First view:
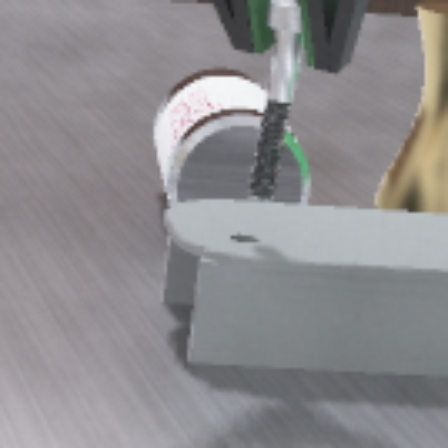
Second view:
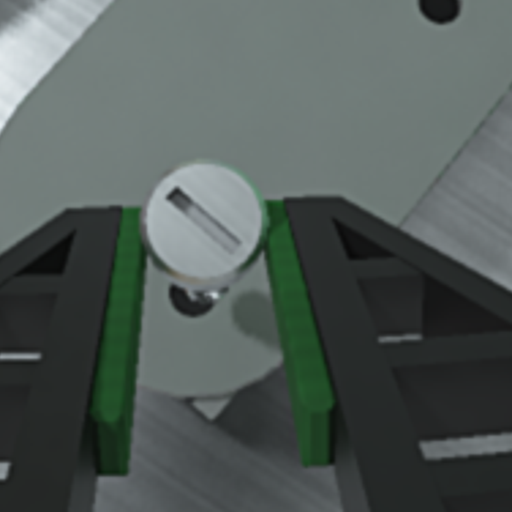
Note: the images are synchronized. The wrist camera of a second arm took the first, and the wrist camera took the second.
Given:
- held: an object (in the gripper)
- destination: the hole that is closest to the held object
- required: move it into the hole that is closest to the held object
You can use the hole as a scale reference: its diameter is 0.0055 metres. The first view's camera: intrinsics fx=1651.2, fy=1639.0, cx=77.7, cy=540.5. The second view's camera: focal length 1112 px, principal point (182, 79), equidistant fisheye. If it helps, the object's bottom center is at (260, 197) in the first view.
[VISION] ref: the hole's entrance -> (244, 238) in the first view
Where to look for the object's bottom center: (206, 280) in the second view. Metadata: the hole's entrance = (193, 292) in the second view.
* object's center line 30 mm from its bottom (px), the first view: (292, 29)
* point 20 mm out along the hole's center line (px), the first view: (259, 130)
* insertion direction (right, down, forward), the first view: [-0.09, 0.90, 0.43]
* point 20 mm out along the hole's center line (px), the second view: (186, 281)
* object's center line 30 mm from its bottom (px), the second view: (204, 230)
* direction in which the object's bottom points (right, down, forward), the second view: [0.03, 0.30, 0.95]
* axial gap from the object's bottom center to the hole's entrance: 0.81 cm
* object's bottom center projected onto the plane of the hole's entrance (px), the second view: (208, 285)
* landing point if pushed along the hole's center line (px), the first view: (254, 240)
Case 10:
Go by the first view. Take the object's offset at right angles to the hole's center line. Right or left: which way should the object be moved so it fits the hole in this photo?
left
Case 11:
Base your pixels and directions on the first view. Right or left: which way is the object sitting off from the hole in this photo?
right
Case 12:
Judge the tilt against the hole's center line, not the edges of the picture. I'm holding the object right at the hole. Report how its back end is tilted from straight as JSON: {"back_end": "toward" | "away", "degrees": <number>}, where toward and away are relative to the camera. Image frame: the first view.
{"back_end": "away", "degrees": 2}
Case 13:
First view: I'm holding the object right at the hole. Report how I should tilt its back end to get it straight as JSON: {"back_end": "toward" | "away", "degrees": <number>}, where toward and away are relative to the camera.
{"back_end": "toward", "degrees": 2}
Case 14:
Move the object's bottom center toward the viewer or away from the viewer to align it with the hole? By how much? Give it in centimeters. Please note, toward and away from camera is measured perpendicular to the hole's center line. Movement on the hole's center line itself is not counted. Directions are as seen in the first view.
away, 0.03 cm
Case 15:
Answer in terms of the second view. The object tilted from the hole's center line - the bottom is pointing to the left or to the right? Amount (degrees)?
left, 1 deg
